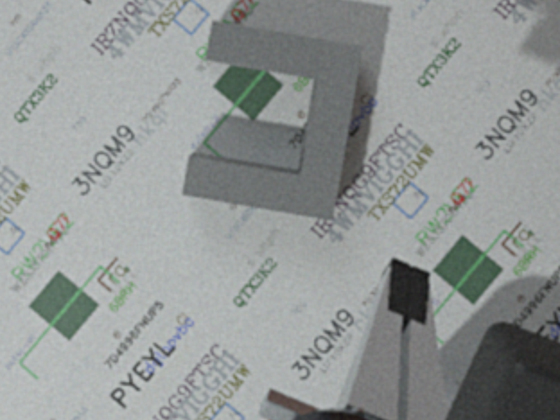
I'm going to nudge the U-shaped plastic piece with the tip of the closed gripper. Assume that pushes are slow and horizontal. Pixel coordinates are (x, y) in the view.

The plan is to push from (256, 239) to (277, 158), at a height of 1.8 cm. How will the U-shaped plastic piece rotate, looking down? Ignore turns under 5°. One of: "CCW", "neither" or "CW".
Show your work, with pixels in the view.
In the view, it goes mostly up.
The center of mass is at (285, 121).
The push's line passes through the center of mass.
Pushing up, through the center of mass, slides it with almost no turn.
Answer: neither
